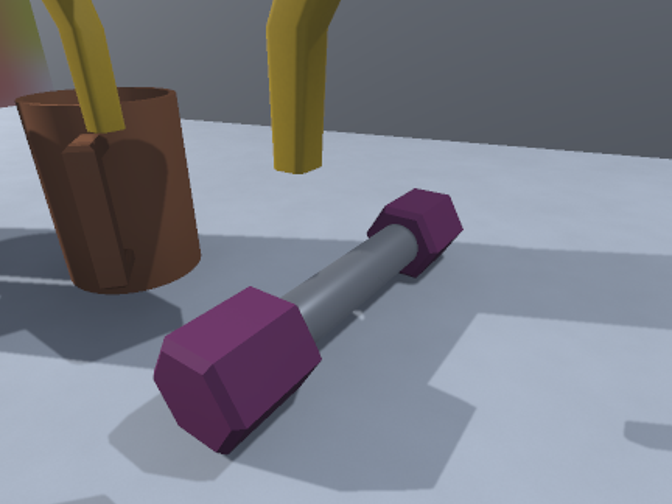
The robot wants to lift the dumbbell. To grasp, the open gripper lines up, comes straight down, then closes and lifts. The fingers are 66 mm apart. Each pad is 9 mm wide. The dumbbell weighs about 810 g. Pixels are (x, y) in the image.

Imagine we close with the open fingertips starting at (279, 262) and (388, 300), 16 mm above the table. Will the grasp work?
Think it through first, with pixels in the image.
Way in: clear.
The fingers overlap it by 16 mm from their tips.
Width at the pads: 23 mm
Once gripped, the pads press on it head-on.
Weight: about 810 g
Center of mass: (349, 281), 1 mm horizontally from the middle of where it's gripped
The pads can hold that.
Answer: Yes.
